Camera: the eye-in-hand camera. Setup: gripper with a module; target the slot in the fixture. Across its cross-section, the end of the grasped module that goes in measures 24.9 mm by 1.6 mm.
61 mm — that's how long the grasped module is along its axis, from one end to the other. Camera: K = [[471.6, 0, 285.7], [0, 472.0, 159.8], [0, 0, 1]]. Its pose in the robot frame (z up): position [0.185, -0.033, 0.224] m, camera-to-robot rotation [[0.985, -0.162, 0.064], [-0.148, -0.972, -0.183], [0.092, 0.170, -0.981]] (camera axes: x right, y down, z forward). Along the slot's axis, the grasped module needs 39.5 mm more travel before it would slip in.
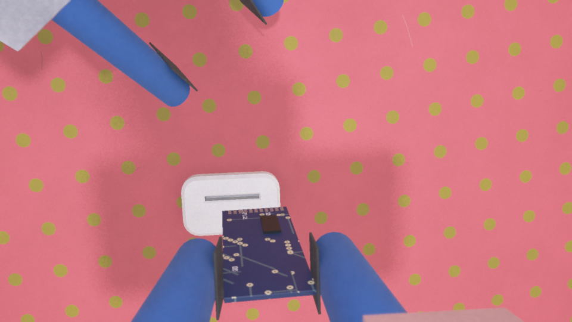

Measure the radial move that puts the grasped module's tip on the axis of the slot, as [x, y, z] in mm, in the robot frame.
[-10.1, -3.4, 0.0]
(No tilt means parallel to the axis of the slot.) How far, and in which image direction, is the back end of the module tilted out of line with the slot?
3° to the right
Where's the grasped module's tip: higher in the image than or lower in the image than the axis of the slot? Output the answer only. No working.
Higher
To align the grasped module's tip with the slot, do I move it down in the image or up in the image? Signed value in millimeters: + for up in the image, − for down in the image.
-4.8
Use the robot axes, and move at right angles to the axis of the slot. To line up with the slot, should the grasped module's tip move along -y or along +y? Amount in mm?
3.4 mm -y
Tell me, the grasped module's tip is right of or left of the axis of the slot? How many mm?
9.5 mm right
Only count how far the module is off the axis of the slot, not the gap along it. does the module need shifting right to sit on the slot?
no
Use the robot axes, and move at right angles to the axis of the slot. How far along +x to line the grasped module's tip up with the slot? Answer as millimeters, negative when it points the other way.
-10.1
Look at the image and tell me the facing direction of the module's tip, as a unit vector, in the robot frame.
[-0.03, 0.11, -0.99]
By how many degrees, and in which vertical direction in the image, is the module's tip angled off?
6° up
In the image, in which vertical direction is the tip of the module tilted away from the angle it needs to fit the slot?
Up
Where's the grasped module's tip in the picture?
(254, 210)
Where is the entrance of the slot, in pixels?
(232, 197)
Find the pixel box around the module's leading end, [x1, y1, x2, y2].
[222, 206, 286, 214]
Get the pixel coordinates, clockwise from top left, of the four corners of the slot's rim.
(204, 196), (259, 194), (259, 198), (204, 201)
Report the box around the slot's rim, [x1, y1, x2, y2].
[204, 194, 259, 201]
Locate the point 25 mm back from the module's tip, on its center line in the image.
(259, 238)
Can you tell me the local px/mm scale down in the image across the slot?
2.1
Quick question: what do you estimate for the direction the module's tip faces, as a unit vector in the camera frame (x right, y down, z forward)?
[-0.14, -0.28, 0.95]
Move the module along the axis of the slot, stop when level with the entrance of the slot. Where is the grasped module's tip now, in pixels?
(252, 187)
